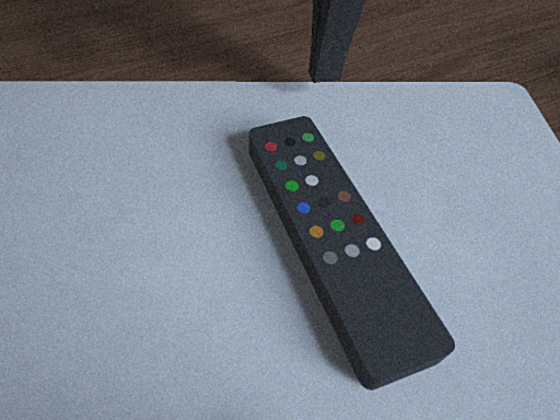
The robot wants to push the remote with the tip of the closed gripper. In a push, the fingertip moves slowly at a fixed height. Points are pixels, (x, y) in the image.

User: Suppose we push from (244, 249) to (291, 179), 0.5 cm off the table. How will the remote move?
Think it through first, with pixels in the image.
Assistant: In the image, it goes mostly up.
The center of mass is at (331, 228).
The push's line passes left of the center of mass.
Pushing up, left of the center of mass, turns it clockwise.
Answer: It slides, and turns clockwise by about 15° (seen from above).
